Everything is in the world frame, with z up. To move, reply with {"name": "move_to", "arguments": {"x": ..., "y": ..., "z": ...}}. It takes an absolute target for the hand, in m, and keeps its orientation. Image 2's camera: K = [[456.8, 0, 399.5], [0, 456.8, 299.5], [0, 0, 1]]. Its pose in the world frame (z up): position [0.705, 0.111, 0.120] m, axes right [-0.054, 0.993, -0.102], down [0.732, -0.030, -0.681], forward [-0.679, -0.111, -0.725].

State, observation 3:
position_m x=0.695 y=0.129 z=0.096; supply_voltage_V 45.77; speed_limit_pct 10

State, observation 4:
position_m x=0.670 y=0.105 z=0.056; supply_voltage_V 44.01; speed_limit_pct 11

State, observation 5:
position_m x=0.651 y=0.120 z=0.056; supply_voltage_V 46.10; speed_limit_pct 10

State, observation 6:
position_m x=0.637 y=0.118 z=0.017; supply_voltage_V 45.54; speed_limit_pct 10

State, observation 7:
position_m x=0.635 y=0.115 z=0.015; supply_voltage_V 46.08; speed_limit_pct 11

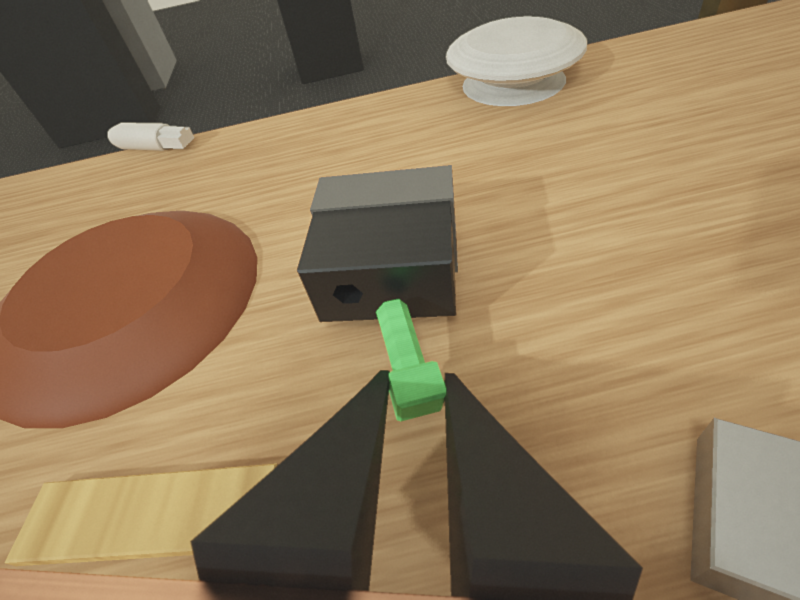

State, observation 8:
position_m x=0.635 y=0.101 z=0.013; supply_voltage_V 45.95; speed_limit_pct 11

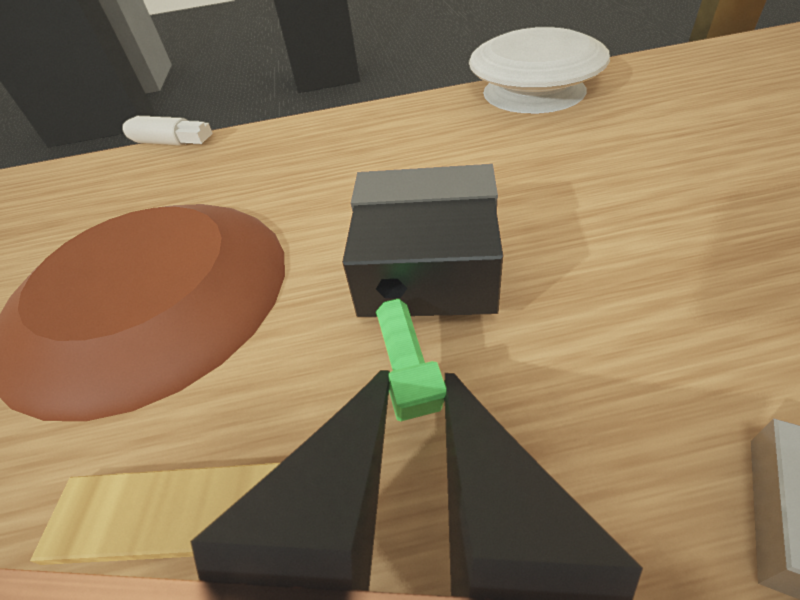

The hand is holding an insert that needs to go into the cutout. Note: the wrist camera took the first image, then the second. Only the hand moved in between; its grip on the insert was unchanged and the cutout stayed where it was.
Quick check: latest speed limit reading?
11%
